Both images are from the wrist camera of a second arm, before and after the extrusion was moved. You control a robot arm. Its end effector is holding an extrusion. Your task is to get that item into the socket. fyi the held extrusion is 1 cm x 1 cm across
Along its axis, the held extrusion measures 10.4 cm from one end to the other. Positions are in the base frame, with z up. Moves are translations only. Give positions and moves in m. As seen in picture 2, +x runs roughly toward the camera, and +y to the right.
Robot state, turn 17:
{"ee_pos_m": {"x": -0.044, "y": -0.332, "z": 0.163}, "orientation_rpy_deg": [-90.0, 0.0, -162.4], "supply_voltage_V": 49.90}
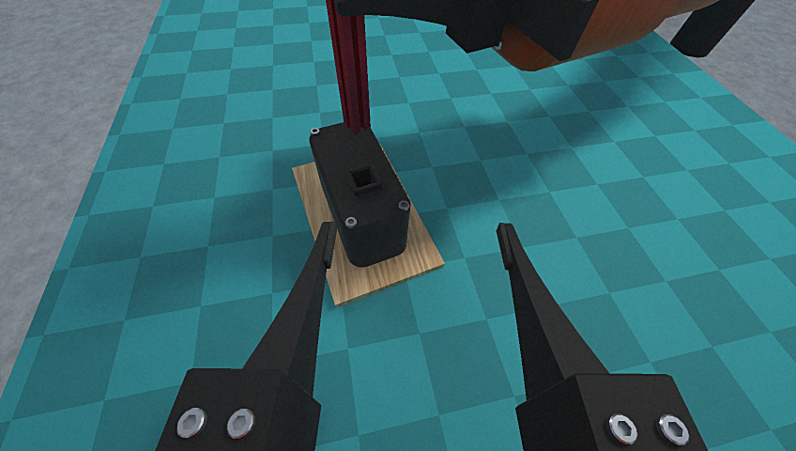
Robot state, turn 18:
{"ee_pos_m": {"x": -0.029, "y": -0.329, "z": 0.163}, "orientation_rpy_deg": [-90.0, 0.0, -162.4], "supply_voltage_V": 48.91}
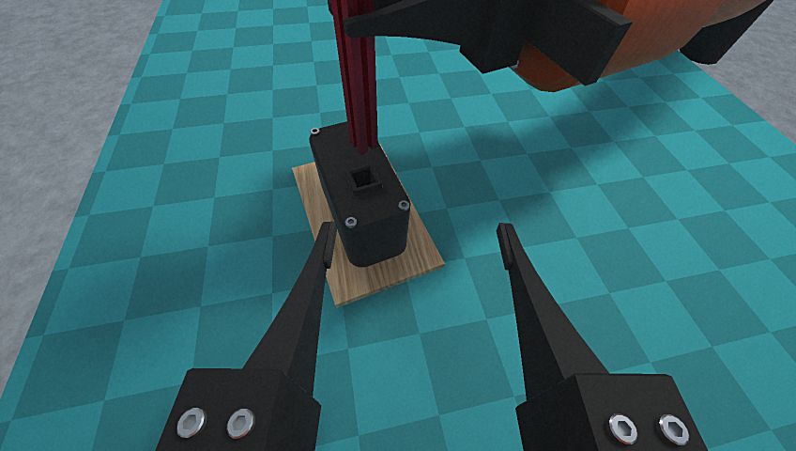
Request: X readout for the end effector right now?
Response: -0.029

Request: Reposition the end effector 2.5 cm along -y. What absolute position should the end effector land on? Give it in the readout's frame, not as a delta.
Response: {"x": -0.029, "y": -0.354, "z": 0.163}

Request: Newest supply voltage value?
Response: 48.91 V

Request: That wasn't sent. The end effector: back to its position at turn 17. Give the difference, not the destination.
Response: {"x": -0.015, "y": -0.003, "z": 0.000}
